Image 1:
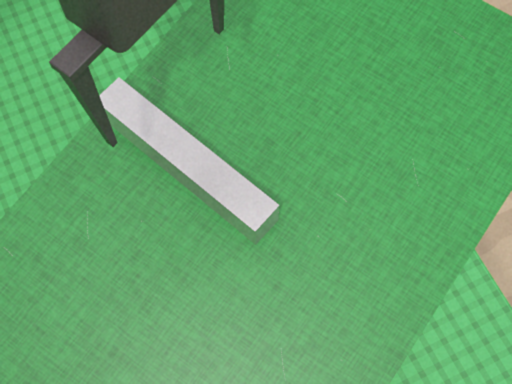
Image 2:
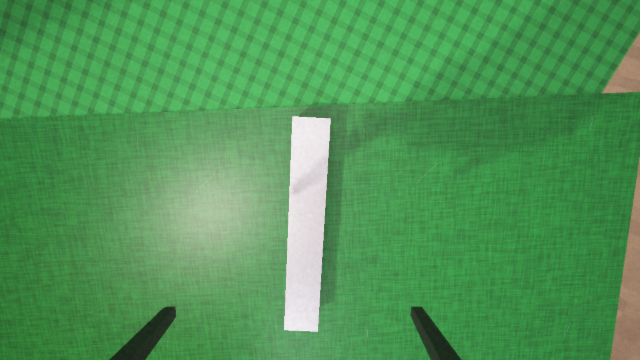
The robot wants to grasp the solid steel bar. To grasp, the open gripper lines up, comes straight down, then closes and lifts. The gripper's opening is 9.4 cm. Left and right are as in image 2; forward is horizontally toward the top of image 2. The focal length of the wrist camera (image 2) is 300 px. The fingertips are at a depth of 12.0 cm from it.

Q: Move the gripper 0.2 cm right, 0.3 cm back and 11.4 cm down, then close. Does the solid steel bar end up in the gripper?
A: Yes.

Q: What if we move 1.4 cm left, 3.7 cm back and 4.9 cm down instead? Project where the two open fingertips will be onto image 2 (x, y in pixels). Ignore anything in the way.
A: (196, 317) and (358, 317)

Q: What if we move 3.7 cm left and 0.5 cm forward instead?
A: (82, 300) and (319, 300)

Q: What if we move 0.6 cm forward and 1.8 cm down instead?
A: (193, 275) and (399, 275)

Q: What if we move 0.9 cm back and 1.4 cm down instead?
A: (192, 310) and (400, 310)
